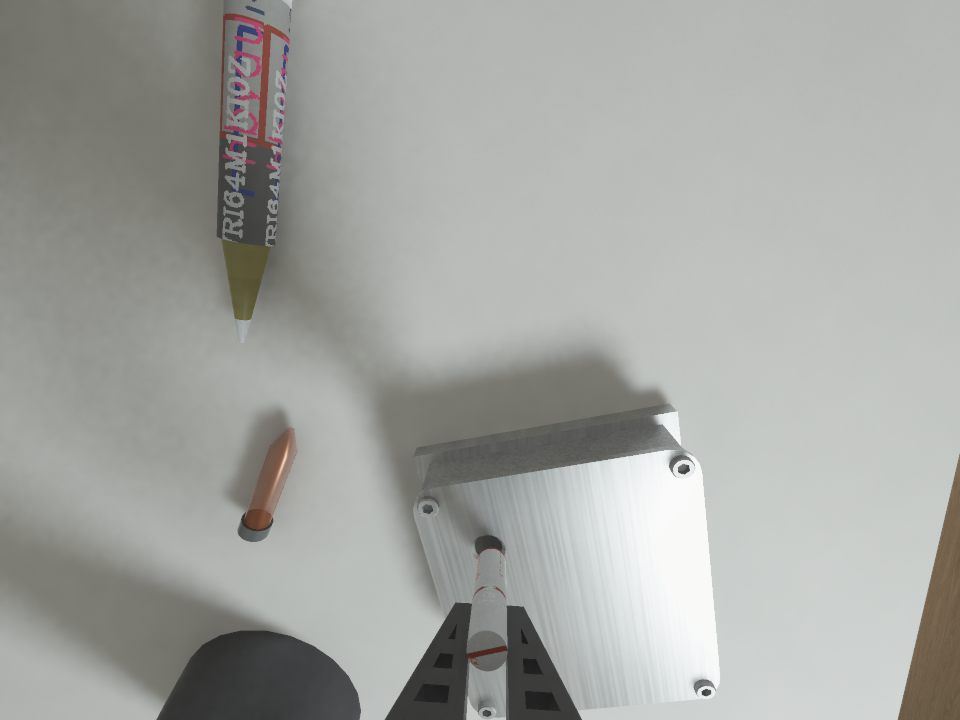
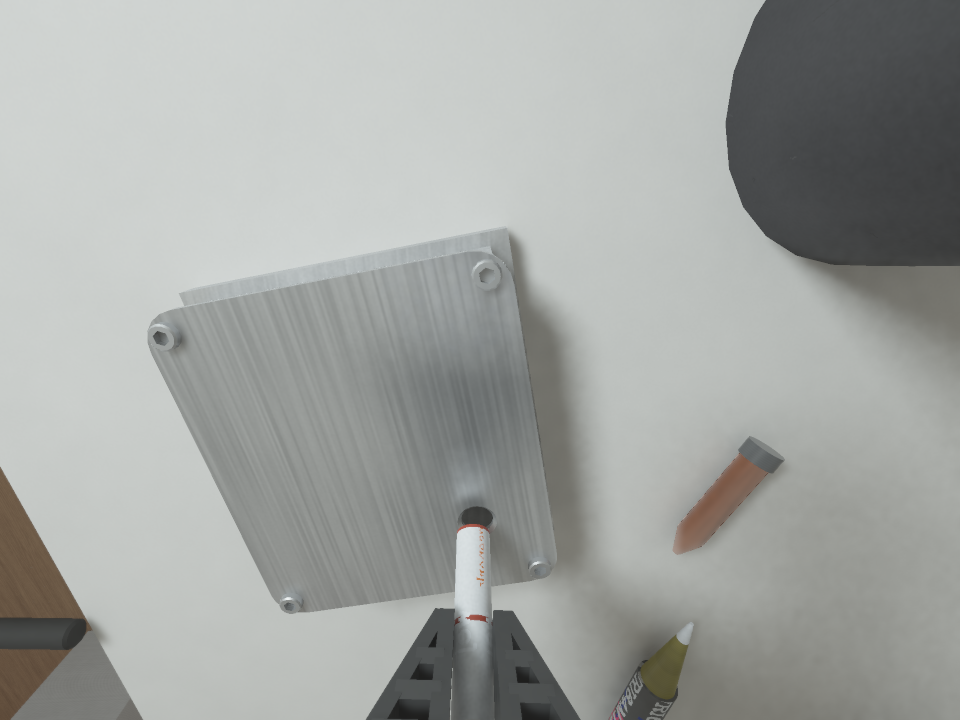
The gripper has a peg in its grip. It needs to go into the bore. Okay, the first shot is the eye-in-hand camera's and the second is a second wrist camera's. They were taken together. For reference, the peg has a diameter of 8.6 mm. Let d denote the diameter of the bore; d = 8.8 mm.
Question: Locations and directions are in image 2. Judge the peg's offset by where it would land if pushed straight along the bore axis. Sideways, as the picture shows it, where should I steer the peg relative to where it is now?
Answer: Further right
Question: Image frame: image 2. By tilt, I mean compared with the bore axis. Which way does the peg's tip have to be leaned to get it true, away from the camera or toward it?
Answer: Away
